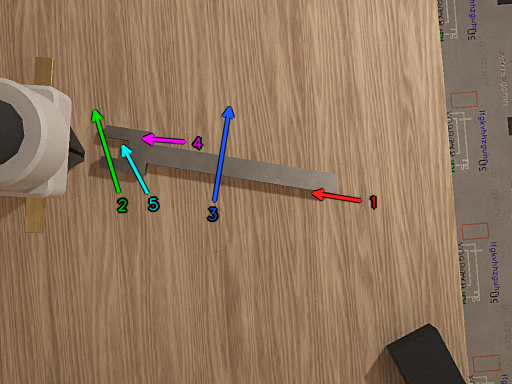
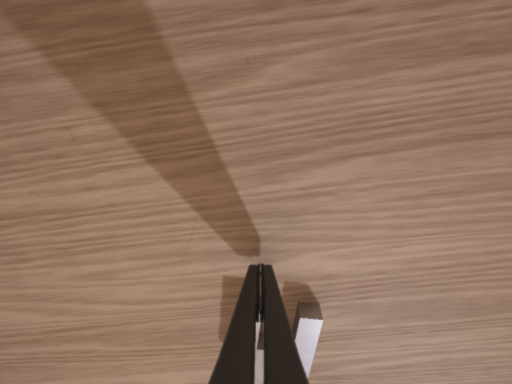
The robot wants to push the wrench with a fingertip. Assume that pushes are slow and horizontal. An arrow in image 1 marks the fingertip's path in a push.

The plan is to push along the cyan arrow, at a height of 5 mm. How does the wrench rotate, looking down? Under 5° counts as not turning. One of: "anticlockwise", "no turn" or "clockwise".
clockwise

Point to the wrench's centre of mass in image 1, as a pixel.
[209, 163]
